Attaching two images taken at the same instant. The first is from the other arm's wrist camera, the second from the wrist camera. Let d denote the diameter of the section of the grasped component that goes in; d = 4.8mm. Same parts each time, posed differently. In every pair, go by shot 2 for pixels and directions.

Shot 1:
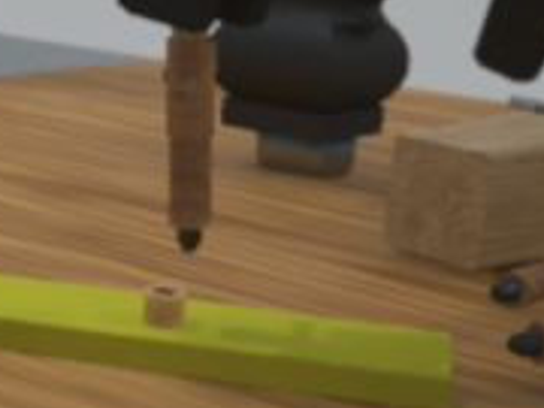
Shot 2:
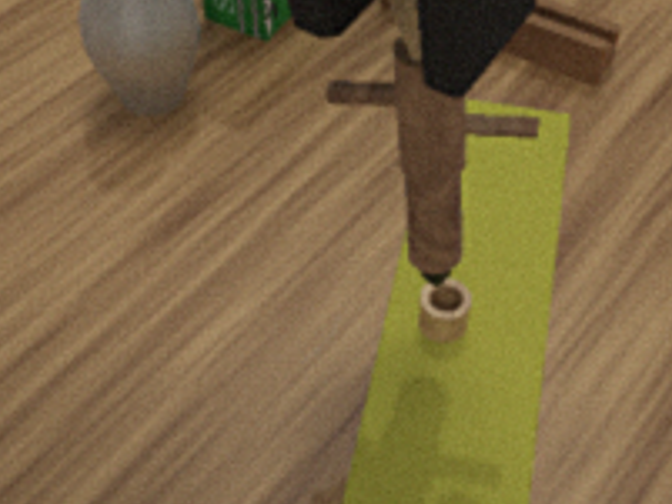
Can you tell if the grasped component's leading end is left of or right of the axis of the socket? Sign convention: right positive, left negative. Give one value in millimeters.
-1.9

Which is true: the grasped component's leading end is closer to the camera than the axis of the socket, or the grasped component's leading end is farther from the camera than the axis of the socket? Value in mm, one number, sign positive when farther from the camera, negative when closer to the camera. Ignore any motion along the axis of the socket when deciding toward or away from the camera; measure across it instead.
-4.2
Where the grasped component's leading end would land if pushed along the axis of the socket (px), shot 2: (431,317)
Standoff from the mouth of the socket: 9.2 mm

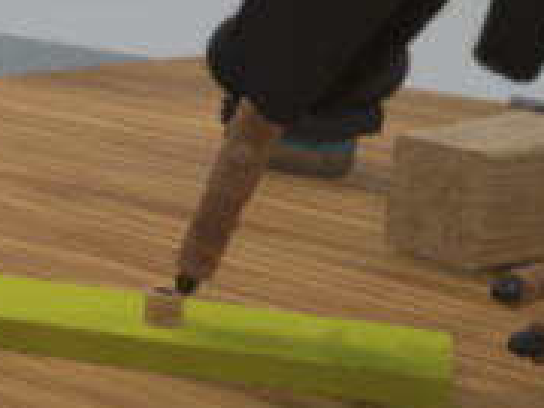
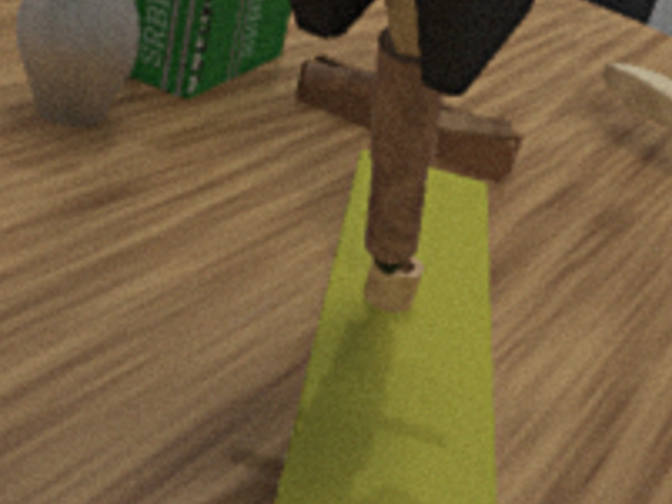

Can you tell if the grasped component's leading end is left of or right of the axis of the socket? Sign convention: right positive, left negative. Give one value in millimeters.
-1.2

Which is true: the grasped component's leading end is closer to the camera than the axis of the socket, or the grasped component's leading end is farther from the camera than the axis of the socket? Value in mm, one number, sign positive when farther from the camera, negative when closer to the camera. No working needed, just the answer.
-3.7
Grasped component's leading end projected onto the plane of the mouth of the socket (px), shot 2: (387,271)
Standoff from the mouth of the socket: 0.6 mm

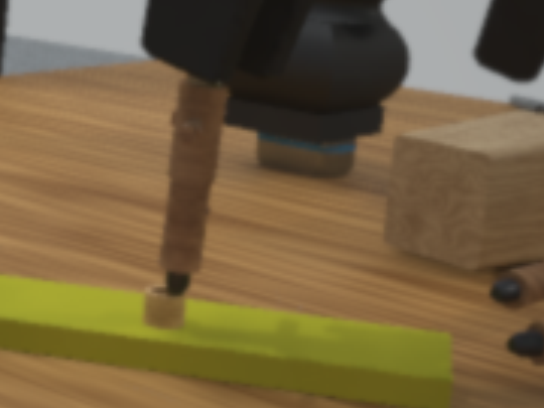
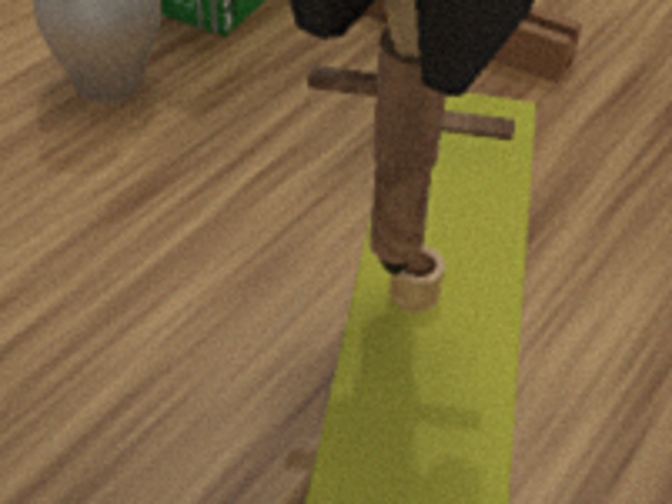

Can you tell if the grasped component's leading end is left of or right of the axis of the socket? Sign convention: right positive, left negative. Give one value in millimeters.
-3.6

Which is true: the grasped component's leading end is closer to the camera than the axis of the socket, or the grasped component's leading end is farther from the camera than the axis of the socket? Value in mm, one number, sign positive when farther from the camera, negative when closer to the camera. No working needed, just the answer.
-2.5
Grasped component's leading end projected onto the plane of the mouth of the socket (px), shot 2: (393,271)
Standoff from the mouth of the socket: 0.7 mm

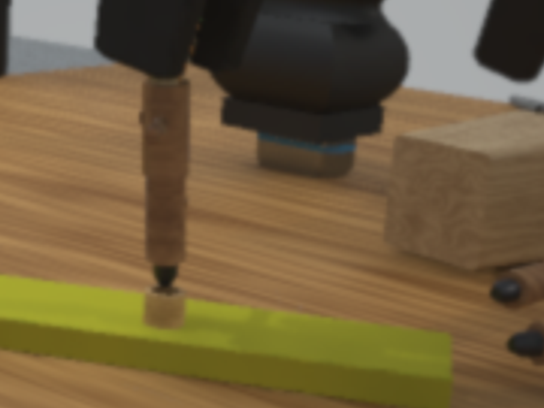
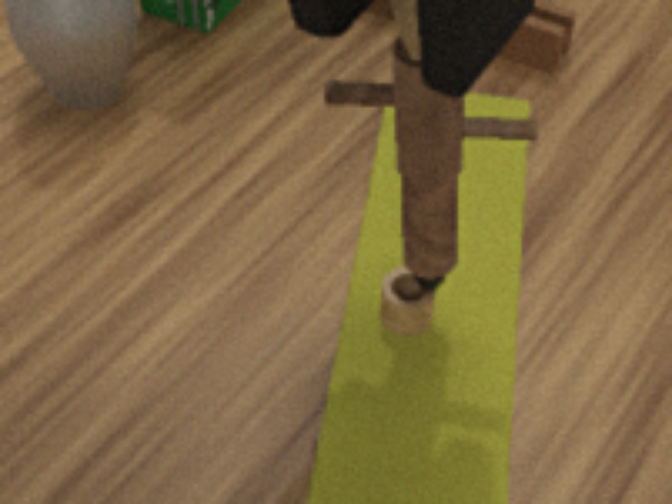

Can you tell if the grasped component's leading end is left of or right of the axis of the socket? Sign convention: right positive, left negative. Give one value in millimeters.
3.0

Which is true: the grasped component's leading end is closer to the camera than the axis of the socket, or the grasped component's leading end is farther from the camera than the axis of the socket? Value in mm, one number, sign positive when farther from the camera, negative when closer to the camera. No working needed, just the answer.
0.7
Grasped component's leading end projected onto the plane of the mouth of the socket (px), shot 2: (430,286)
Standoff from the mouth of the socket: 0.3 mm
